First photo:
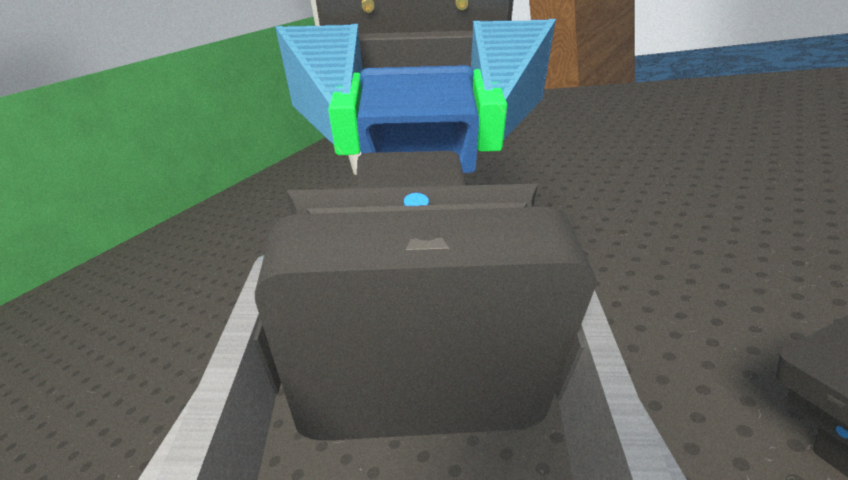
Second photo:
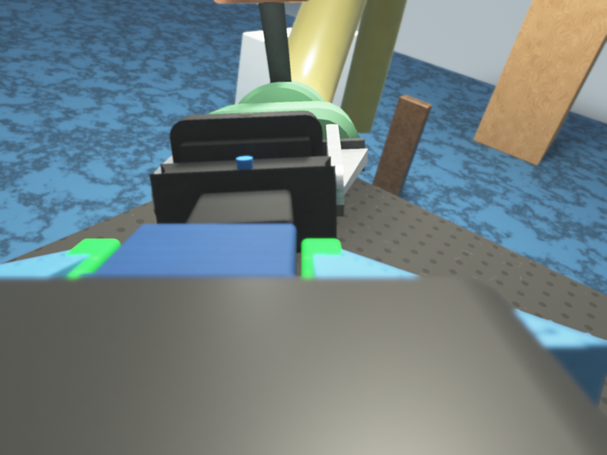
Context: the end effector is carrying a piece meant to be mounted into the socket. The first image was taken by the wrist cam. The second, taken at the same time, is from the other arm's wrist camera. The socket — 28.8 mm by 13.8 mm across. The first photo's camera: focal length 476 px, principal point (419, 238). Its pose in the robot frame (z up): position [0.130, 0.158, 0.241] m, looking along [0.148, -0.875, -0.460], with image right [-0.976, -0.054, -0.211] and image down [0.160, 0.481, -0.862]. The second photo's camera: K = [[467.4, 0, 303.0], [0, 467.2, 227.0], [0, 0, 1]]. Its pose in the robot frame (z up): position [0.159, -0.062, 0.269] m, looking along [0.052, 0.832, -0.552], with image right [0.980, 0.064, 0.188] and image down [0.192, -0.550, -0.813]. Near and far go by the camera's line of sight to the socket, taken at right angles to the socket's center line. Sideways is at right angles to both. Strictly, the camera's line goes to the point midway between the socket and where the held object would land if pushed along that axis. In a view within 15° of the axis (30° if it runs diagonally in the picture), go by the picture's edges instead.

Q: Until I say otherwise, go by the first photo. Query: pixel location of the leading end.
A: (408, 170)
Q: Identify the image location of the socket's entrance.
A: (418, 146)
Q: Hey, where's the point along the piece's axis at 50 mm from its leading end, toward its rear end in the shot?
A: (420, 309)
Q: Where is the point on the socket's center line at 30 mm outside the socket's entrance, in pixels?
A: (420, 210)
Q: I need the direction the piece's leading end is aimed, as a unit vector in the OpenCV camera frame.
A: [-0.07, -0.66, 0.75]
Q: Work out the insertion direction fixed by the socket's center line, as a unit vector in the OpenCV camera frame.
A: [-0.02, -0.68, 0.73]
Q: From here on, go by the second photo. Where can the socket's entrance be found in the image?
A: (219, 265)
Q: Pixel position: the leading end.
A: (240, 244)
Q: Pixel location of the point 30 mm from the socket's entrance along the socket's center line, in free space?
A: (237, 222)
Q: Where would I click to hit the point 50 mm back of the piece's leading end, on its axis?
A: (250, 190)
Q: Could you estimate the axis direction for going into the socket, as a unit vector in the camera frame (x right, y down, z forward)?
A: [0.00, 0.33, -0.94]
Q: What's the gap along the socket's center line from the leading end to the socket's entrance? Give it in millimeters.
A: 12.5 mm
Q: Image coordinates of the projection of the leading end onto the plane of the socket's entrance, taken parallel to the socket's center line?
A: (233, 264)
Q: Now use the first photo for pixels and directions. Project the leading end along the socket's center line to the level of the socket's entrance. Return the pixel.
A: (408, 146)
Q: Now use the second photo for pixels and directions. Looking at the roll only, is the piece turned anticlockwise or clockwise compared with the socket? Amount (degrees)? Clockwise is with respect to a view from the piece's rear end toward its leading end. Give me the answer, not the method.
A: Clockwise, 2 degrees
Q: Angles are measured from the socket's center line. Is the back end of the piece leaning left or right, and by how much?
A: Left, 3°
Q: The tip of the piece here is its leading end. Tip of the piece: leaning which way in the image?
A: Right
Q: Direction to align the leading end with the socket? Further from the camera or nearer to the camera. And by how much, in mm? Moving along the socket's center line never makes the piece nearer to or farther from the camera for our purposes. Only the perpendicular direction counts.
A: Further, 1.2 mm
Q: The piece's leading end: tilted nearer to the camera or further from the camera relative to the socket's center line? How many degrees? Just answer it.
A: 0 degrees
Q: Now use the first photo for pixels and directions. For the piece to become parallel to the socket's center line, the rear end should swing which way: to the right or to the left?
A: Left
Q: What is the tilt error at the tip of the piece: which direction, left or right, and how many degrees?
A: Left, 3°
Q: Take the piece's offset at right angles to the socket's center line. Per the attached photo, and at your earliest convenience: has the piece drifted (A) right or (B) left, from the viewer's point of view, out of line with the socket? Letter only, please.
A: B
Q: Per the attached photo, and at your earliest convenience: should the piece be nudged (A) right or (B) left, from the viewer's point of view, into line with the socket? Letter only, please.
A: A
